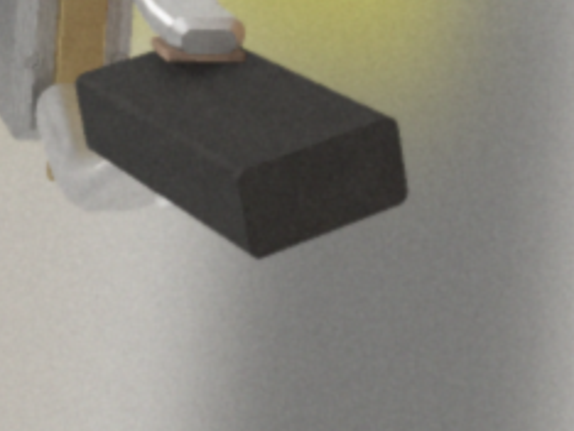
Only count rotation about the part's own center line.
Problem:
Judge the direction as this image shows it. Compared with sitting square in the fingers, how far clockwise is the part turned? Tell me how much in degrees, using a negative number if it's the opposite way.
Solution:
-15
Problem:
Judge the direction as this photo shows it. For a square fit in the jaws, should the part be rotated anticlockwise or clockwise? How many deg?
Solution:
clockwise, 15°
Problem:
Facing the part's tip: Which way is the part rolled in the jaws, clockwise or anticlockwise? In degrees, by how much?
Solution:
anticlockwise, 15°
